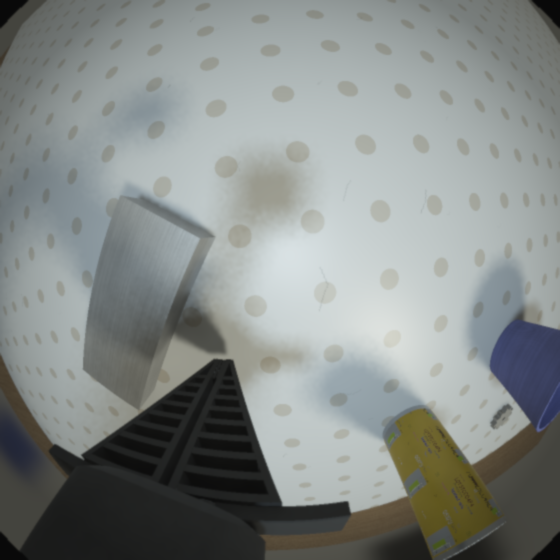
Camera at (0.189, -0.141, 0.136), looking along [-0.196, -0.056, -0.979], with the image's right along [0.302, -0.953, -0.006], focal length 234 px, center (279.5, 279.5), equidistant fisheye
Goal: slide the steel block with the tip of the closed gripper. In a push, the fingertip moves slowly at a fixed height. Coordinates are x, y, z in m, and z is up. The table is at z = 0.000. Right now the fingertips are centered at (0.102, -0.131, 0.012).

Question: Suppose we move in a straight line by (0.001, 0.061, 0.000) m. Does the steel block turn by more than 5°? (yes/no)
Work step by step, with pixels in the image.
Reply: The push goes from (224, 365) to (140, 332).
In the image, it goes mostly left.
The center of mass is at (132, 313).
The push's line passes below the center of mass.
Pushing left, below the center of mass, turns it clockwise.
Answer: yes

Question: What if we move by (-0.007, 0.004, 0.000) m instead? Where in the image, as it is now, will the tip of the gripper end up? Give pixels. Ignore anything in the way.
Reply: (216, 371)
